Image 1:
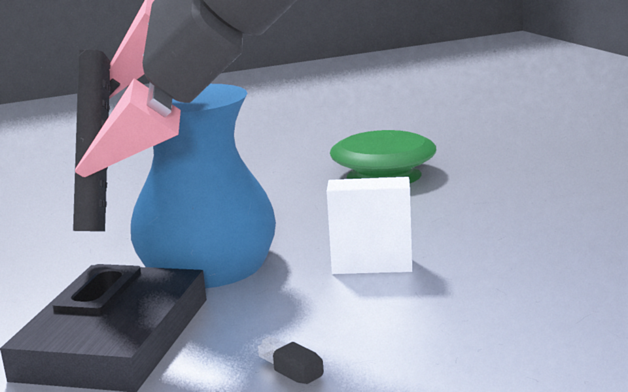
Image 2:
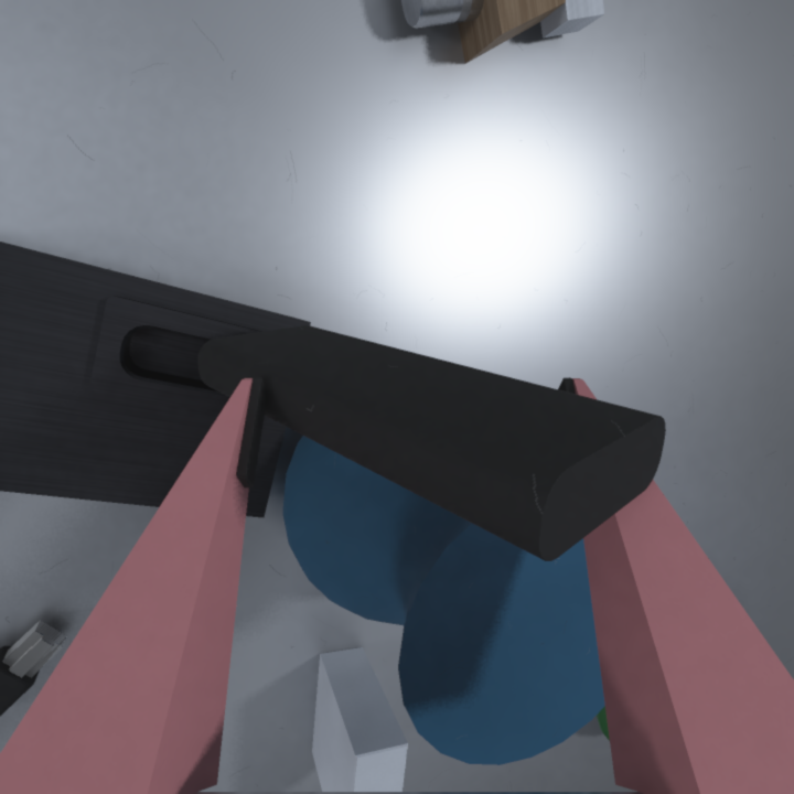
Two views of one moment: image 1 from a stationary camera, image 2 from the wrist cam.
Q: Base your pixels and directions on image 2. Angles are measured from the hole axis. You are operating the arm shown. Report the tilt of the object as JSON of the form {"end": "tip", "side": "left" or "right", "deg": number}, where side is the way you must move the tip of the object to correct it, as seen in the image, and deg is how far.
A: {"end": "tip", "side": "right", "deg": 22}

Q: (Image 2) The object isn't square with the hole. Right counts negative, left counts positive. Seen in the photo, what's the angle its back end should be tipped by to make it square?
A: 22°

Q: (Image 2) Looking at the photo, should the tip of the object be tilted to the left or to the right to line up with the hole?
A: To the right.

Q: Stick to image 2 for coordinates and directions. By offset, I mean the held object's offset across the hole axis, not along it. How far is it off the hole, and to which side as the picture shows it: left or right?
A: 20.0 mm to the right

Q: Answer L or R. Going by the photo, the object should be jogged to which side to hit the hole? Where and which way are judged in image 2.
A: L

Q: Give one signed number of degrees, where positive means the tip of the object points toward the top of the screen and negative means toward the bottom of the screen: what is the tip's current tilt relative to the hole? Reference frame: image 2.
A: 5

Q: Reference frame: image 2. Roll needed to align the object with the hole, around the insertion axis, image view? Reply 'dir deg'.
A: cw 19

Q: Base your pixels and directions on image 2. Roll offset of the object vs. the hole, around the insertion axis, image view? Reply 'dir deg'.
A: ccw 19

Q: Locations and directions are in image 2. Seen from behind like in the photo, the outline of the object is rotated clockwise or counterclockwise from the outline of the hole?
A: counterclockwise

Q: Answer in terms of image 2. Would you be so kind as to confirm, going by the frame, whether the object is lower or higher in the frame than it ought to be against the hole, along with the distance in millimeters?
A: Higher, 5.0 mm
